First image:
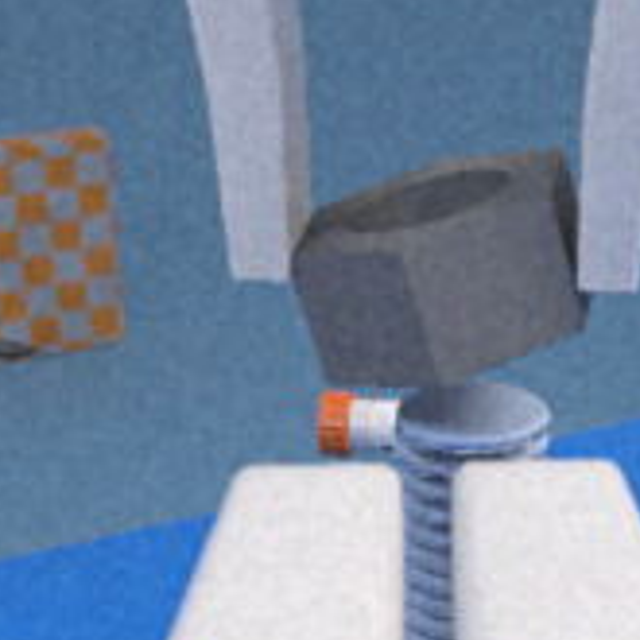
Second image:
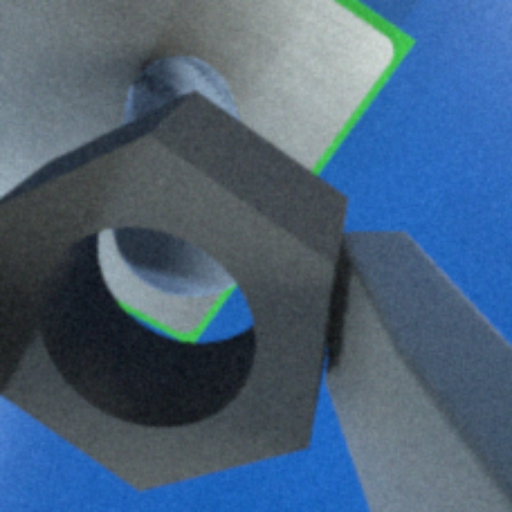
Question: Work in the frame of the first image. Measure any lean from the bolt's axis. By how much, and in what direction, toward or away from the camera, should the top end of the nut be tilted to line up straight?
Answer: 2° toward the camera

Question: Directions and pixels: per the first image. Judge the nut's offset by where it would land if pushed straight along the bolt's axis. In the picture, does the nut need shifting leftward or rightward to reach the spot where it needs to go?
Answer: It needs shifting rightward.

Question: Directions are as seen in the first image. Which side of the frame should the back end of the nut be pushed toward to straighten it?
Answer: Right
